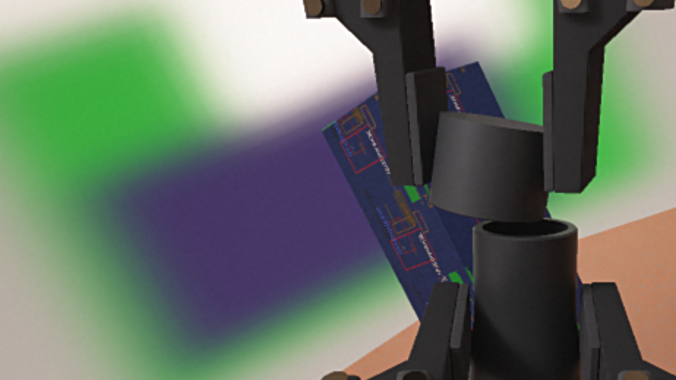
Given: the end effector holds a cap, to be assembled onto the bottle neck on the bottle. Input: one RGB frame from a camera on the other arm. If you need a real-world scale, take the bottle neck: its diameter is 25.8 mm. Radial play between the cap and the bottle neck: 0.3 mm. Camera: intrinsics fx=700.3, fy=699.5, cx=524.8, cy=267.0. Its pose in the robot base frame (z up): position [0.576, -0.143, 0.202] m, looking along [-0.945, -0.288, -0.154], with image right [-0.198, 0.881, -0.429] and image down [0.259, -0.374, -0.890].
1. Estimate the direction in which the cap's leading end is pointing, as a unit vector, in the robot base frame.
[0.03, -0.57, -0.82]
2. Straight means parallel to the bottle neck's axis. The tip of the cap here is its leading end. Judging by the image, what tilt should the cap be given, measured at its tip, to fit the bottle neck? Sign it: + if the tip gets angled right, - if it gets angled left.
9.1°
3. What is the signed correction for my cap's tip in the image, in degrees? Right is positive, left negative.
9.1°
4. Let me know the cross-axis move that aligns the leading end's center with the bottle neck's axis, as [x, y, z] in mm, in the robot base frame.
[7.7, 10.3, -5.0]
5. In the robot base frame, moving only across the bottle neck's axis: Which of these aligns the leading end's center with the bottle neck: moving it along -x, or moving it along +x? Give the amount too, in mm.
7.7 mm +x
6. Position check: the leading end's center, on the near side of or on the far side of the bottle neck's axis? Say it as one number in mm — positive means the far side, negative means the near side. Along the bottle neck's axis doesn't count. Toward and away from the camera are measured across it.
10.1
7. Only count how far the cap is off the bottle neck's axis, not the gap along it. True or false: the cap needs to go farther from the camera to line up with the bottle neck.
False
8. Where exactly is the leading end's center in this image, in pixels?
(487, 208)
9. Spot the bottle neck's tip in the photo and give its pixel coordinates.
(525, 226)
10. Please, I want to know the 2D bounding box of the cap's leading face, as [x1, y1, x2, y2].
[429, 194, 544, 223]
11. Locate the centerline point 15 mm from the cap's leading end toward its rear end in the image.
(495, 150)
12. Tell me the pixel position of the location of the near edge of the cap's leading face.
(485, 220)
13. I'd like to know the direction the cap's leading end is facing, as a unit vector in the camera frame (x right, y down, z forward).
[-0.16, 0.95, 0.27]
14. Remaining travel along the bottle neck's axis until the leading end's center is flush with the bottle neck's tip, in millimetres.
2.8 mm
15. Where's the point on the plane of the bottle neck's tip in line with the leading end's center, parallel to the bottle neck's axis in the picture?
(487, 218)
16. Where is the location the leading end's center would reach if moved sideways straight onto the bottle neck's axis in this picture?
(525, 215)
